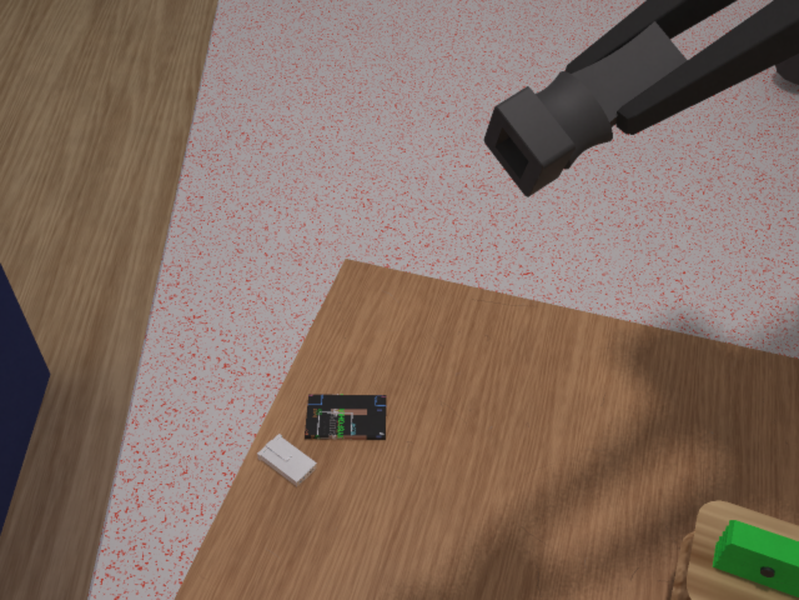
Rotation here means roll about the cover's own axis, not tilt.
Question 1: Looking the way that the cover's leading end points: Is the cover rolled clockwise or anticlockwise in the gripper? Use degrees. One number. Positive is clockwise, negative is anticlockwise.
-22.5

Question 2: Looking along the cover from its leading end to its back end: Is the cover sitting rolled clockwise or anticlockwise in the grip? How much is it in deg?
22.5° clockwise

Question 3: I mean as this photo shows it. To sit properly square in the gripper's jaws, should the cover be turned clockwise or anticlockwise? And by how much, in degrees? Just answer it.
22.5° anticlockwise

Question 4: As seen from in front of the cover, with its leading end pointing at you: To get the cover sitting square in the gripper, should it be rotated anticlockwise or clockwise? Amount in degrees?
22.5° anticlockwise
